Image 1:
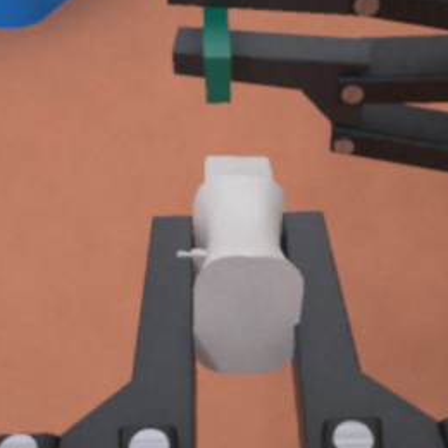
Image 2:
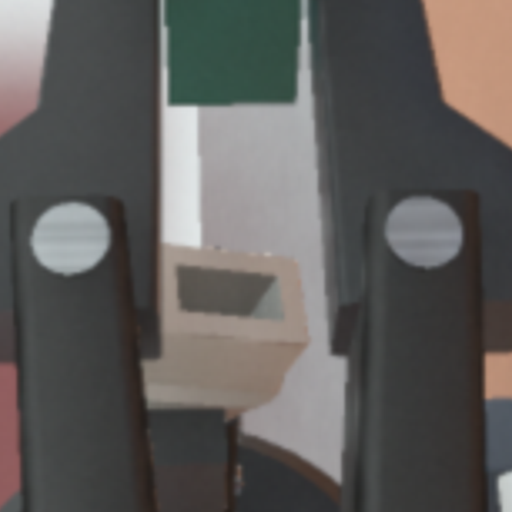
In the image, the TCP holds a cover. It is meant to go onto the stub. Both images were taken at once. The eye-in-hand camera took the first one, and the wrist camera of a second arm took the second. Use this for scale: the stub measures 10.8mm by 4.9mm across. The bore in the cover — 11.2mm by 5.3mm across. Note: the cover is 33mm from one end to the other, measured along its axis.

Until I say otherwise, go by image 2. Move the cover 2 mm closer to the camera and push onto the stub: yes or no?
No. That move goes the wrong way. Tilt the cover's rear end 20 deg right, pivoting on its leading end. Roll it 4 deg counterclockwise, as seen from its rear end. Shift the cover 2 mm farther from the camera. Then slide it straight on.

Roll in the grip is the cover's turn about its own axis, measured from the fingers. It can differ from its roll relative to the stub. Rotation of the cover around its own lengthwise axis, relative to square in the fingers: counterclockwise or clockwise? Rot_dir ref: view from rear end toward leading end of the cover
Clockwise
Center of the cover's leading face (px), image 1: (235, 200)
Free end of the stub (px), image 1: (218, 81)
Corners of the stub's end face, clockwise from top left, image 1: (203, 57), (230, 57), (231, 103), (206, 103)
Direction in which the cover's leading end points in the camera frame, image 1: [-0.05, -0.59, 0.81]
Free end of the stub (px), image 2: (231, 82)
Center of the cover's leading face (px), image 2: (230, 292)
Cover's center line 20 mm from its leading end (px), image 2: (167, 385)
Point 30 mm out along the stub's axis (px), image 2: (229, 270)
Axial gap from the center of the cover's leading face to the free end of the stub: 31 mm
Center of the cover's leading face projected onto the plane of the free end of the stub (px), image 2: (232, 102)
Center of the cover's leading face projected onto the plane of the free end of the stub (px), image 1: (228, 80)

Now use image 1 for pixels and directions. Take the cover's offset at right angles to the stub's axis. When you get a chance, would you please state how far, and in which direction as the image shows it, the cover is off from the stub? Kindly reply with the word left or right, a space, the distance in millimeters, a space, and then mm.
right 2 mm
